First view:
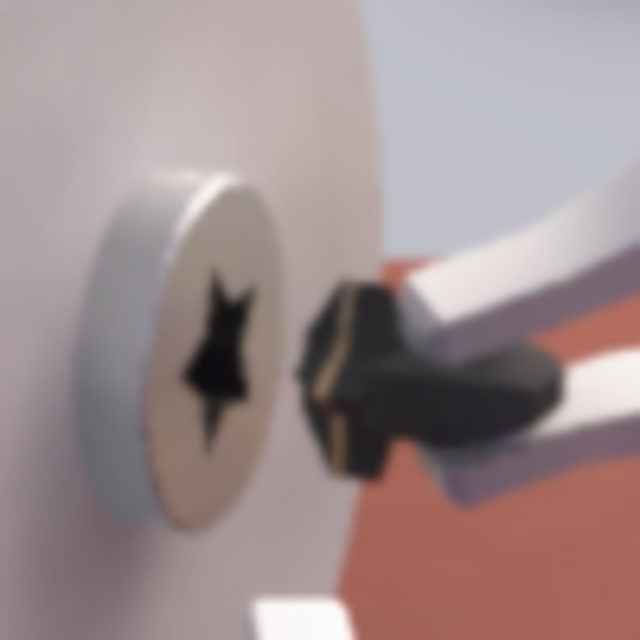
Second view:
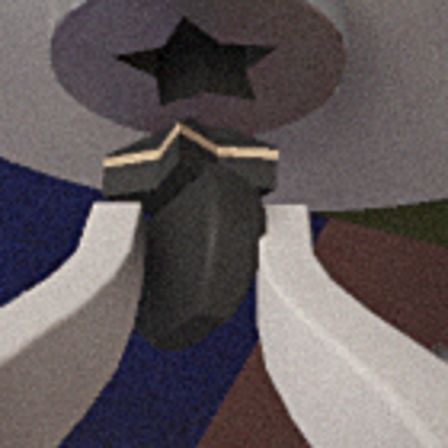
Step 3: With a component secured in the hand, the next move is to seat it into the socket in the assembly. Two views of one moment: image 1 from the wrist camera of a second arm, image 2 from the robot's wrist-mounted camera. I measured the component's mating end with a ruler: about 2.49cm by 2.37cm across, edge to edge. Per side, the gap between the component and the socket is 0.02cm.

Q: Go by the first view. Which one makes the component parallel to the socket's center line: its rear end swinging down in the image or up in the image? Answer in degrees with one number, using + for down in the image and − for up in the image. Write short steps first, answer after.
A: Leading end at (307, 368)
30 mm back along its center line: (541, 397)
If it were straight, that would be at (541, 397)
The difference has a component of 0.1 px up in the image
At about 8.37 px/mm, that's 0.1 / 8.37 = 0.0 mm
Its rear end leans asin(0.0 / 30) = 0° that way
So: 0
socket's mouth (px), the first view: (221, 358)
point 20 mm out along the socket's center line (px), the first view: (369, 376)
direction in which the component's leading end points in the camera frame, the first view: [-0.90, -0.15, 0.40]
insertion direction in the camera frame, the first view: [-0.90, -0.15, 0.40]
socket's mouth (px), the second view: (198, 66)
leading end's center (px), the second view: (195, 134)
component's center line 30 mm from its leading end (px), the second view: (189, 325)
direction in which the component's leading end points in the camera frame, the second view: [0.00, -0.89, 0.46]
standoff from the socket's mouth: 11.8 mm
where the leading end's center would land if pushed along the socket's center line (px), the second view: (198, 66)
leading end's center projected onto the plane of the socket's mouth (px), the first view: (221, 357)
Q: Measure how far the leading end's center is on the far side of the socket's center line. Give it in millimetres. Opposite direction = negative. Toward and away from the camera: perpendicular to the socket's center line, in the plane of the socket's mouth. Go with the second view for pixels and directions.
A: 0.0
